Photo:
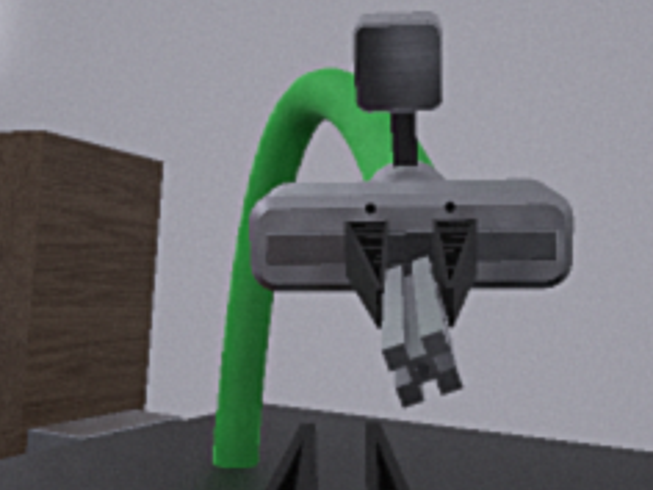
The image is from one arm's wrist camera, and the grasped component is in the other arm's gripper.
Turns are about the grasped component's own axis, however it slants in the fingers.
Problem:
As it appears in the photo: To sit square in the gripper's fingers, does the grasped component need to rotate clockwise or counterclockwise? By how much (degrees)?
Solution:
clockwise, 19°

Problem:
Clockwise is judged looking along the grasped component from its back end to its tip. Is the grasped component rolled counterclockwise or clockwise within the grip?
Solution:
clockwise

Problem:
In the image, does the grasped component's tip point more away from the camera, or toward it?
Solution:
toward

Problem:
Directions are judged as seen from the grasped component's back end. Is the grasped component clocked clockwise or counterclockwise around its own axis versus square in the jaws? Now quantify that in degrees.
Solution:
clockwise, 19°
